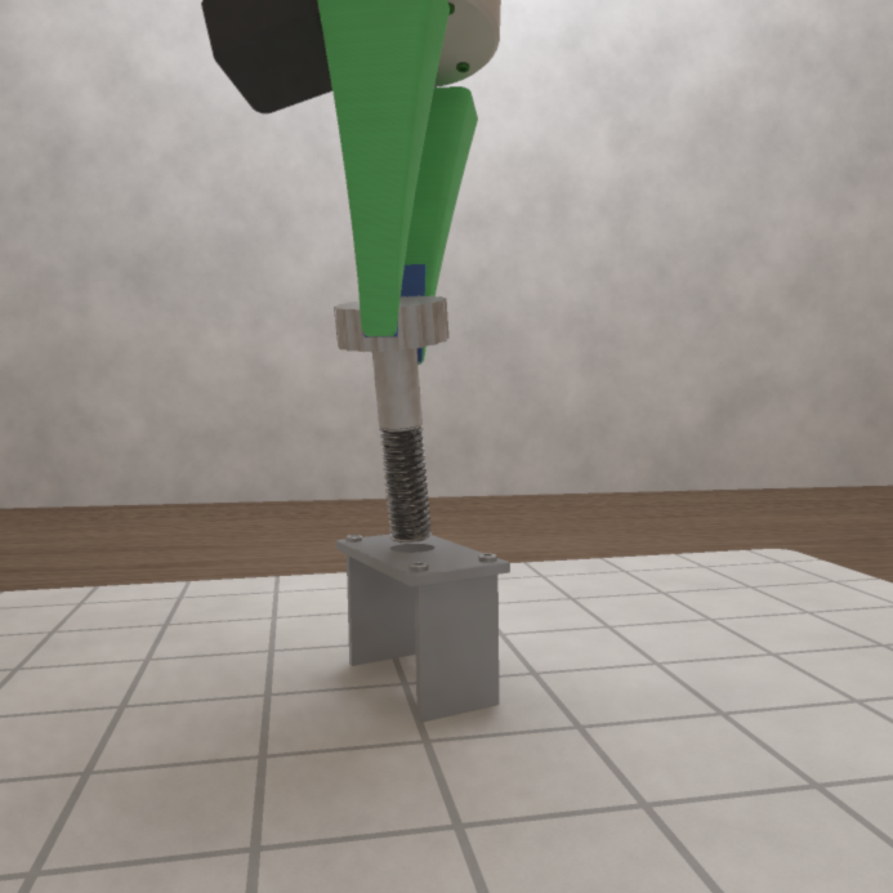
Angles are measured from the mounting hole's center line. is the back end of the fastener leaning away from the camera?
no
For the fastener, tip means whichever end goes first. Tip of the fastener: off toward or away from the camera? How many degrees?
Away, 11°
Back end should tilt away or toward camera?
away
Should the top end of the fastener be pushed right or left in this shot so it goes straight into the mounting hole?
Right.
